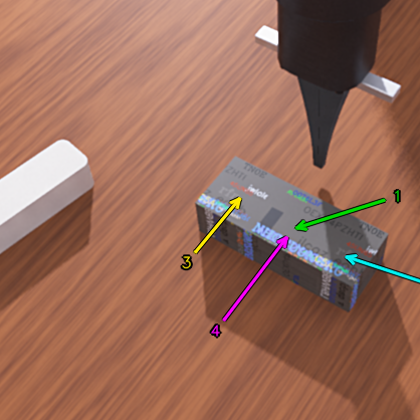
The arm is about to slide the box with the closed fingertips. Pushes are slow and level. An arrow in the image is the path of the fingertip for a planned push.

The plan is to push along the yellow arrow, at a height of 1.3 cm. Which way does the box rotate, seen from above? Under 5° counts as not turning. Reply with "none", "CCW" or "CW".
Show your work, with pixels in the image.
The push goes from (195, 252) to (239, 199).
In the image, it goes mostly up.
The center of mass is at (290, 232).
The push's line passes left of the center of mass.
Pushing up, left of the center of mass, turns it clockwise.
Answer: CW
